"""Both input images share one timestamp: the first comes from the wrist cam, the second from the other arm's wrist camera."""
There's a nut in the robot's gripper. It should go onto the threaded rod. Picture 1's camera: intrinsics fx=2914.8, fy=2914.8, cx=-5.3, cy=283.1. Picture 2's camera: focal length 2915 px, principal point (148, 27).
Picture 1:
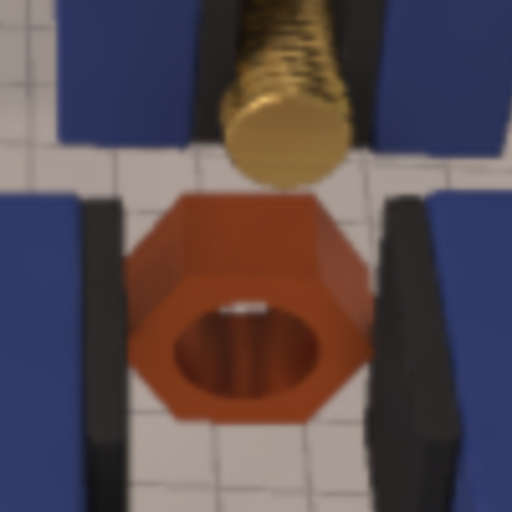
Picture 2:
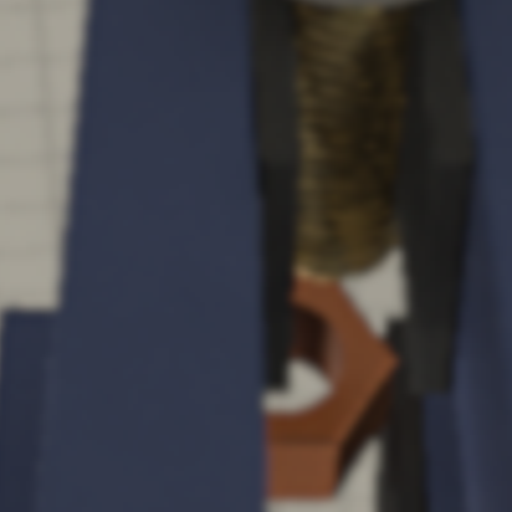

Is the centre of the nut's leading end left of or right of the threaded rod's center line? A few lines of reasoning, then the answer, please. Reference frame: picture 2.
Leading end at (276, 353), threaded rod at (334, 233)
Gap along the axis ≈ 11.0 mm
Pushed straight on, it lands at (281, 233)
Its miss has a component of 52.6 px left
Scale that way ≈ 16.98 px/mm
Offset = 52.6 / 16.98 = 3.1 mm
So: Left
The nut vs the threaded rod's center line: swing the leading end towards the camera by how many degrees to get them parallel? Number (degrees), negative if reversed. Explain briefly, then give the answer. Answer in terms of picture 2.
Leading end at (276, 353)
10 mm back along its center line: (271, 441)
If it were straight, that would be at (271, 453)
The difference has a component of 11.4 px farther from the camera
At about 12.44 px/mm, that's 11.4 / 12.44 = 0.9 mm
Its rear end leans asin(0.9 / 10) = 5° that way, so its leading end points closer to the camera
So: -5
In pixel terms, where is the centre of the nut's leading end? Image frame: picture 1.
(243, 264)
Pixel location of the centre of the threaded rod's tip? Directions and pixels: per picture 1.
(288, 144)
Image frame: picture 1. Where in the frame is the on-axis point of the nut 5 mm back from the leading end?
(246, 328)
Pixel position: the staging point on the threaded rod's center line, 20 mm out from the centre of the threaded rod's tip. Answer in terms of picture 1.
(303, 373)
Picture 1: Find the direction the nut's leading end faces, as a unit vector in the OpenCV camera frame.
[0.03, -0.74, 0.67]
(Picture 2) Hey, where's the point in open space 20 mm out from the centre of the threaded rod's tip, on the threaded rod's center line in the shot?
(320, 443)
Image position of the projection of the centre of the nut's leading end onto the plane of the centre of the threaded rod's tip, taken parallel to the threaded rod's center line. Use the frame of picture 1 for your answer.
(237, 142)
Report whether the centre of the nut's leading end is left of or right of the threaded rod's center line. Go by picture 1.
Left
